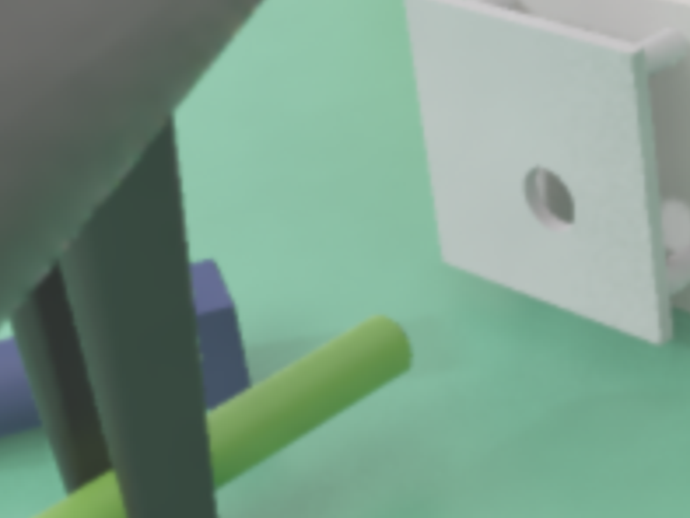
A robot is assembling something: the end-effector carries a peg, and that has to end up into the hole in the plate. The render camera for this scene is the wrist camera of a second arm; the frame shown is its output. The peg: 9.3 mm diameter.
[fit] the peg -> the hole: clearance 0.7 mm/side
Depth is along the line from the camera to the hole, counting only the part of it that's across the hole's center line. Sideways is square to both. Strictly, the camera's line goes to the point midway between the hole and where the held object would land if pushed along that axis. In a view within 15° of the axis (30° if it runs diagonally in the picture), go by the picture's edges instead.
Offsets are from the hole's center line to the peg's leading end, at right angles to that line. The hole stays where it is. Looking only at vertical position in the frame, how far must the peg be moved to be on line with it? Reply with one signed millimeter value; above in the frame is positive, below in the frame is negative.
+6.2 mm
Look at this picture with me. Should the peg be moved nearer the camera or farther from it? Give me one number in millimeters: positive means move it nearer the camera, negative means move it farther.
+4.3 mm
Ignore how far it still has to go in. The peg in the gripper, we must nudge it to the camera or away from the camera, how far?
To the camera, 4.3 mm.
